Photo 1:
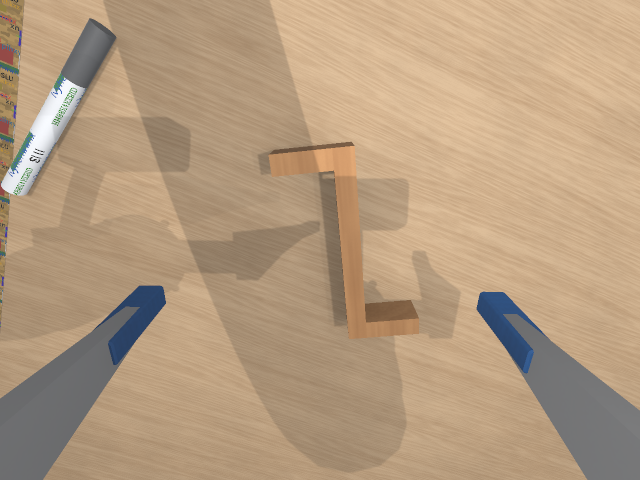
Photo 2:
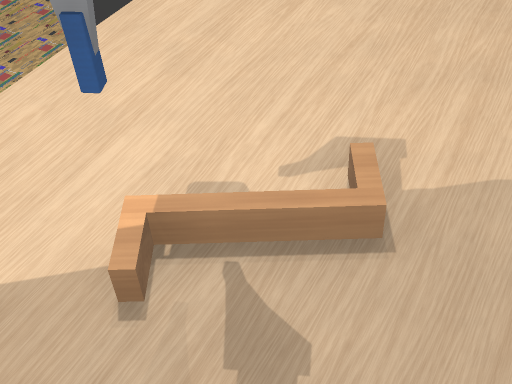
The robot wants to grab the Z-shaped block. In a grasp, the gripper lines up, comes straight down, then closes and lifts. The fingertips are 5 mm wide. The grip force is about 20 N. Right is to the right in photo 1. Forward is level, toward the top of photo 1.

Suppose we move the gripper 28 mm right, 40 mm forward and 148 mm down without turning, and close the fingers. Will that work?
No.

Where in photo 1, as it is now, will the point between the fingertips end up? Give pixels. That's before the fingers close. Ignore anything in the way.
(362, 138)

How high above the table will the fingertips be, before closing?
11 mm

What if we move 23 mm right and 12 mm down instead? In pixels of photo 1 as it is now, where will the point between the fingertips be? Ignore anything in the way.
(383, 280)

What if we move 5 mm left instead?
(306, 297)

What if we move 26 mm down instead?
(321, 265)

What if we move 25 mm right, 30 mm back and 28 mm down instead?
(376, 322)

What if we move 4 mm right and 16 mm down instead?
(331, 276)

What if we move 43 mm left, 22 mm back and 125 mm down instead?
(262, 231)

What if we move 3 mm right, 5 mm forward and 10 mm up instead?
(331, 300)

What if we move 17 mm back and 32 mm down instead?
(322, 293)
